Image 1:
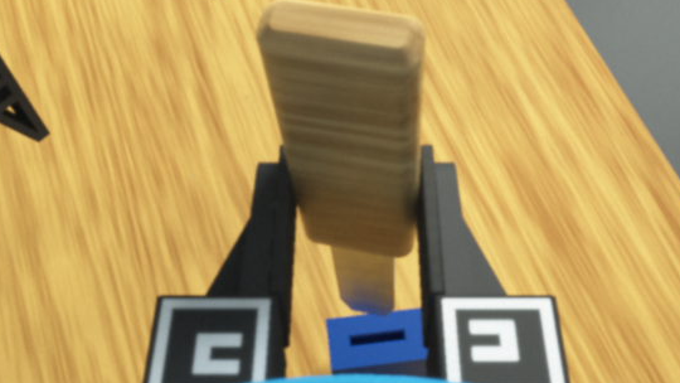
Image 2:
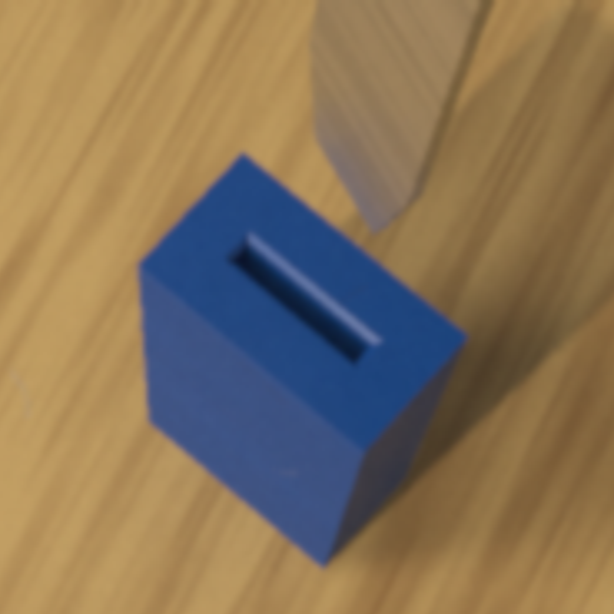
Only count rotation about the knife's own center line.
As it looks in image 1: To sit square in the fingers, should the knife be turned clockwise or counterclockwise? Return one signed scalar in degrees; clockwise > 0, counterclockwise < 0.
-12
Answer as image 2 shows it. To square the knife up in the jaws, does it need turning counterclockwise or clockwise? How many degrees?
12° counterclockwise
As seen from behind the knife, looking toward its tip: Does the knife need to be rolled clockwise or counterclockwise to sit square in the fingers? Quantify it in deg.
12° counterclockwise
